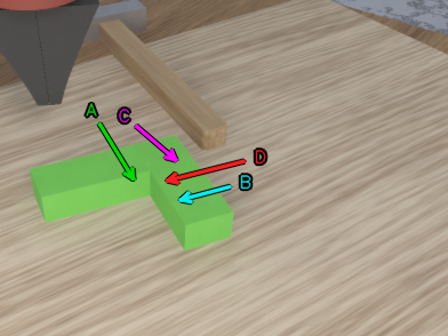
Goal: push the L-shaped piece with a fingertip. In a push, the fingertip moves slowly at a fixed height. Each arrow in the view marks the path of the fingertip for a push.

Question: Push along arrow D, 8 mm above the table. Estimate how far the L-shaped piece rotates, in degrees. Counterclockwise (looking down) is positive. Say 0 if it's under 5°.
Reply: 0
